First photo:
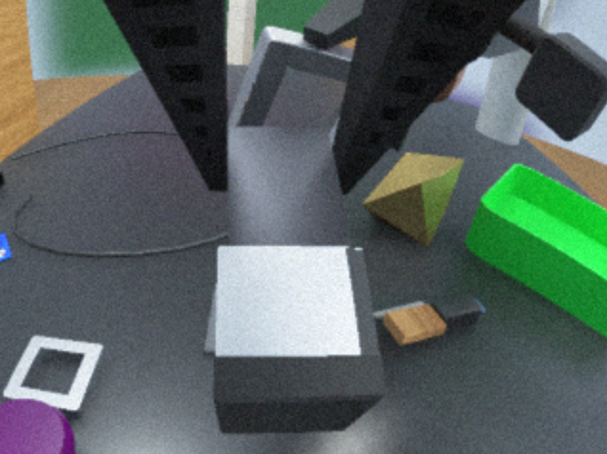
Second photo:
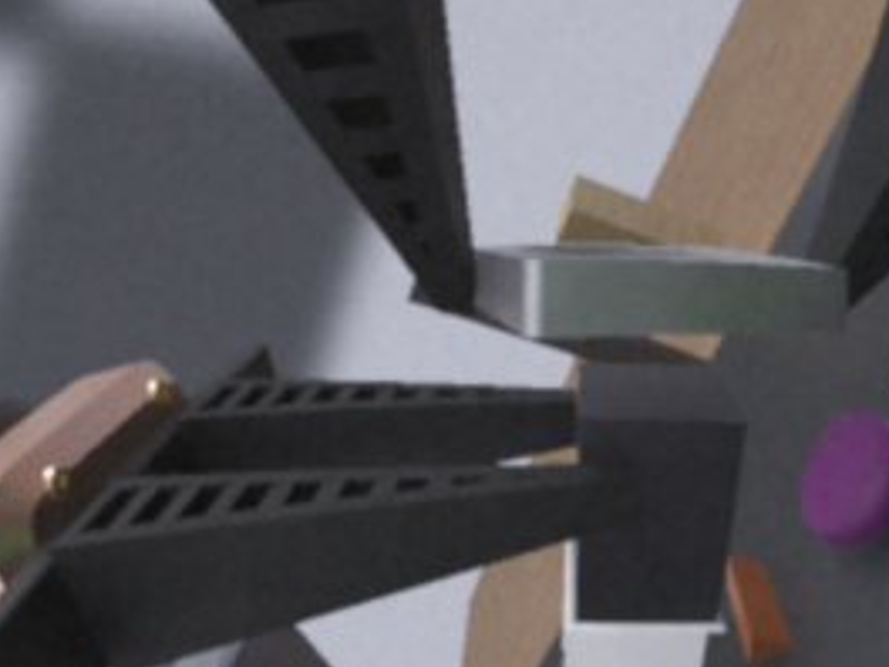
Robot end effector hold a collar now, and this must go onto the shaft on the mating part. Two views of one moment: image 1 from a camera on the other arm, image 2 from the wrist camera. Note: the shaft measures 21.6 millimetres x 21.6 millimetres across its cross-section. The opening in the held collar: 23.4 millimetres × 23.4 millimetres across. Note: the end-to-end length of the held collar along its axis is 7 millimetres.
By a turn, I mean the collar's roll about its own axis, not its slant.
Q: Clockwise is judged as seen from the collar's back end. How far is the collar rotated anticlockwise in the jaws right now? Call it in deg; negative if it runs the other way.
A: 17
